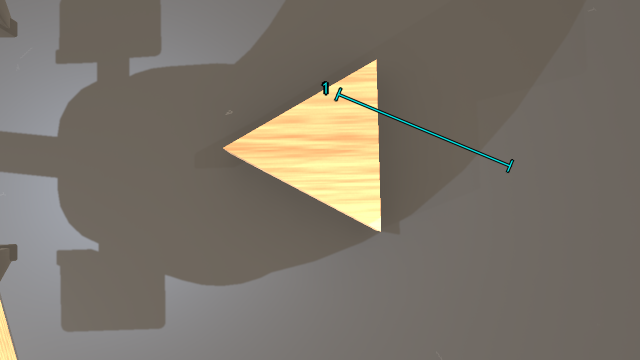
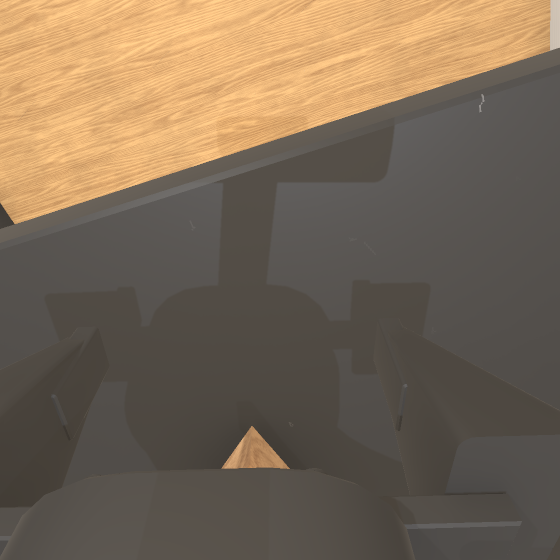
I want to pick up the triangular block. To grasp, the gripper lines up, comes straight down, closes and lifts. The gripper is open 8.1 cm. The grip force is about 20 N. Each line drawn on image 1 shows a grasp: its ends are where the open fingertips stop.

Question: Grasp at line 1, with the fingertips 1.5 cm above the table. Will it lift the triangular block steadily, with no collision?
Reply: No
